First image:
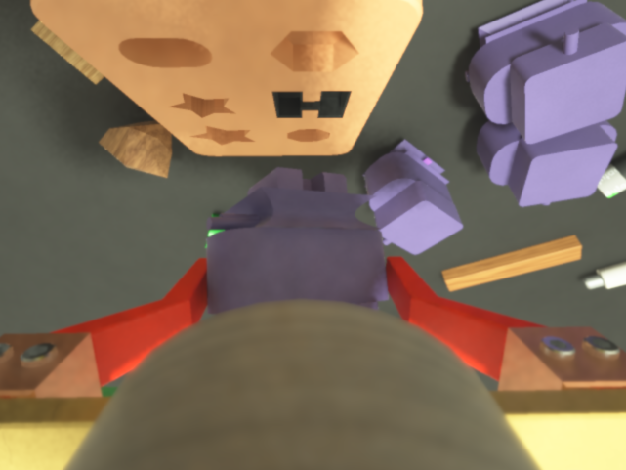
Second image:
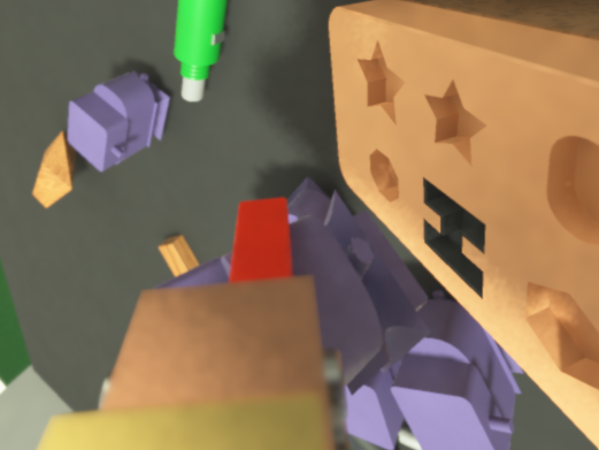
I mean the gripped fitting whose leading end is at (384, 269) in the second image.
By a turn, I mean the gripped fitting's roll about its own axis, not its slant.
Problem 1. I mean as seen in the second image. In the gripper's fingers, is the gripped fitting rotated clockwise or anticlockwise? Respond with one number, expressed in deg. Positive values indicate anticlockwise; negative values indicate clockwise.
-28.1

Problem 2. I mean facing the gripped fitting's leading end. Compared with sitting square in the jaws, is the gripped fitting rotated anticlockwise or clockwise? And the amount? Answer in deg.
anticlockwise, 28.1°

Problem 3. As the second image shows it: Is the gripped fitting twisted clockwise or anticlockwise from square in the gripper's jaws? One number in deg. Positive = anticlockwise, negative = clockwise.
-28.1
